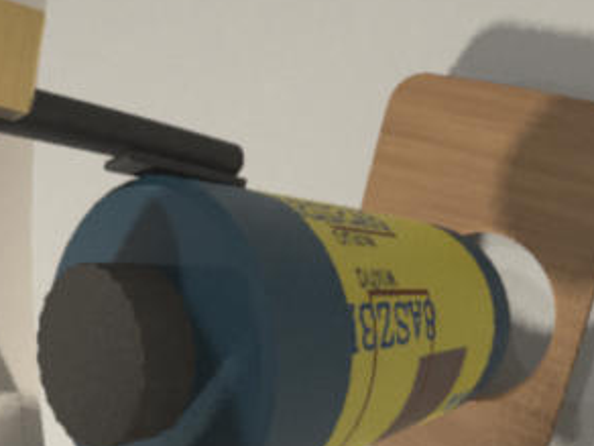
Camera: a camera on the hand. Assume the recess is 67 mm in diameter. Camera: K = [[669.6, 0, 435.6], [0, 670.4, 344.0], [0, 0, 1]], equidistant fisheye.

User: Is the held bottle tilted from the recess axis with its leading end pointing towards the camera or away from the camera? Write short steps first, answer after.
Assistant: Leading end at (421,319)
50 mm back along its center line: (346,327)
If it were straight, that would be at (333,325)
The difference has a component of 11.9 px towards the camera
At about 2.84 px/mm, that's 11.9 / 2.84 = 4.2 mm
Its tail end leans asin(4.2 / 50) = 5° that way, so its leading end points away from the camera
Answer: Away
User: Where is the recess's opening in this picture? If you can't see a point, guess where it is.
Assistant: (474,314)
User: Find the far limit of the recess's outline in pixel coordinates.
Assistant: (403,319)
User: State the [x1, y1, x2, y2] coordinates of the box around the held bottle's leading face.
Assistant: [346, 230, 506, 406]
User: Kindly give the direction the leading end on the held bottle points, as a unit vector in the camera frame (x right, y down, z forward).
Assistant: [0.40, -0.08, 0.91]
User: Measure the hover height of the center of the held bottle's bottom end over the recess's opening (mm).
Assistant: 43.2
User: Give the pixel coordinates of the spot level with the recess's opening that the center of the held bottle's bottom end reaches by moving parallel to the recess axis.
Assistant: (474,315)
